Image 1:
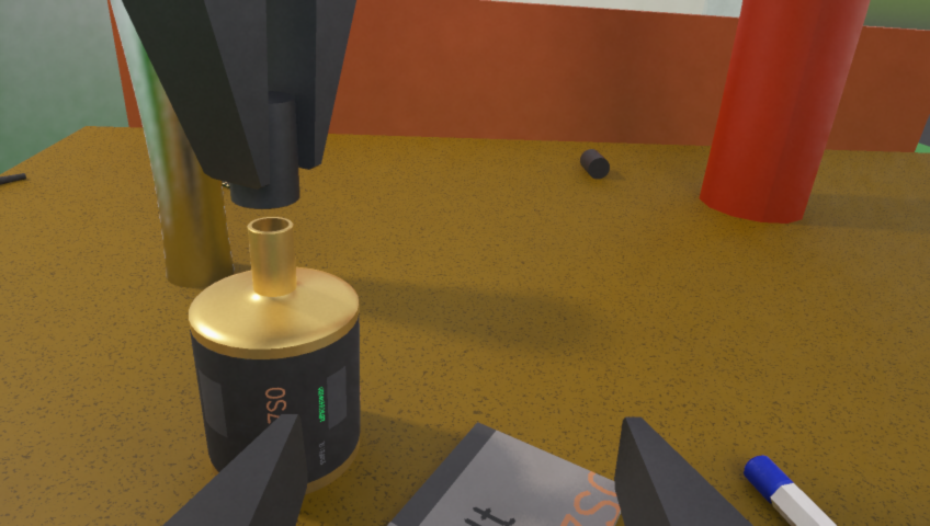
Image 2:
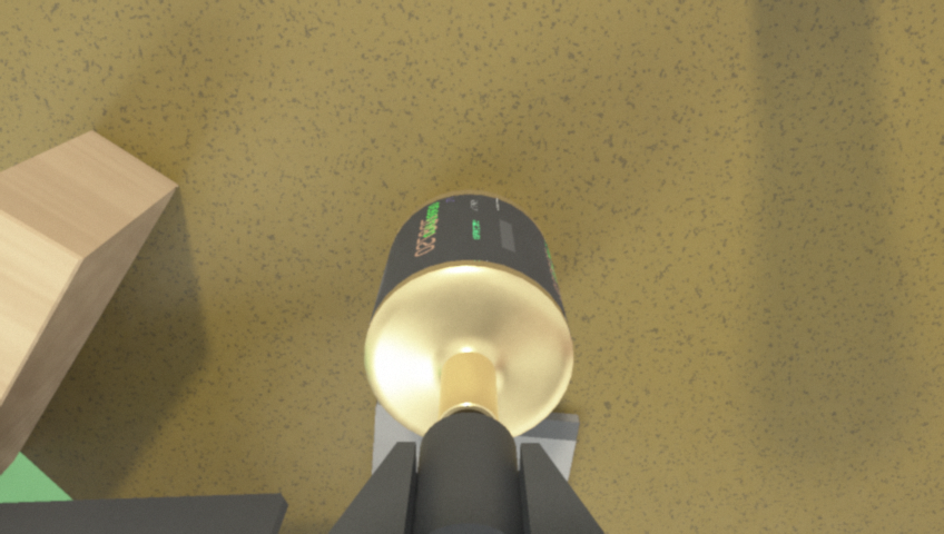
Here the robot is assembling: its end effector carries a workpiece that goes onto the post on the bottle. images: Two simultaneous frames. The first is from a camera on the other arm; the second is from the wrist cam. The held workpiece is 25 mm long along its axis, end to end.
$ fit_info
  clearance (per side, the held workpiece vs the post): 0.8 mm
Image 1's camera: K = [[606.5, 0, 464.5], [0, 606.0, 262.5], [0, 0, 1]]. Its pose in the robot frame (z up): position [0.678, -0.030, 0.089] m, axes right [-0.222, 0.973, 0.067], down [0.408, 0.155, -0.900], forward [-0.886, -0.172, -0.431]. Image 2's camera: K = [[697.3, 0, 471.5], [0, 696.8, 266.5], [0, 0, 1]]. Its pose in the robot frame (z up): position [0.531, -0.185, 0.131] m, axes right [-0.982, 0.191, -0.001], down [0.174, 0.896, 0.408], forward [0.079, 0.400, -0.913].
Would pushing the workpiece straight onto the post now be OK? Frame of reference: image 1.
Yes. It's lined up and straight, so slide it straight on.
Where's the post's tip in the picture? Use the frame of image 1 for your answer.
(270, 224)
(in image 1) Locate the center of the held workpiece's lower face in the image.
(266, 198)
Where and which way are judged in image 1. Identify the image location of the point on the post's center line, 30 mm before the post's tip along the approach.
(261, 107)
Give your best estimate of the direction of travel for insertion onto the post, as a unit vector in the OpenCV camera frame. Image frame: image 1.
[-0.07, 0.90, 0.43]
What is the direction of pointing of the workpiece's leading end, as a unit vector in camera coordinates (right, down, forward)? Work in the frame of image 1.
[-0.07, 0.90, 0.43]
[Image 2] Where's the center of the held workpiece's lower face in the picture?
(468, 451)
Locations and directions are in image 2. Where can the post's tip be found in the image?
(468, 429)
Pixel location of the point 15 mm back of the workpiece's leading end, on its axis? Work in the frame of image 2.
(467, 515)
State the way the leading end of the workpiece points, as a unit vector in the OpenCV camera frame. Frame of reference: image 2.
[0.00, -0.41, 0.91]
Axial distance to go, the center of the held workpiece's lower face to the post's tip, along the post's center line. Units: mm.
7.1 mm
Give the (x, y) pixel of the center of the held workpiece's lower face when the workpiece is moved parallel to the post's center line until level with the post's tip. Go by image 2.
(468, 426)
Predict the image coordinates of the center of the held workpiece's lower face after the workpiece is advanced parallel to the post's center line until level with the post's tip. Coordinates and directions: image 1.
(268, 223)
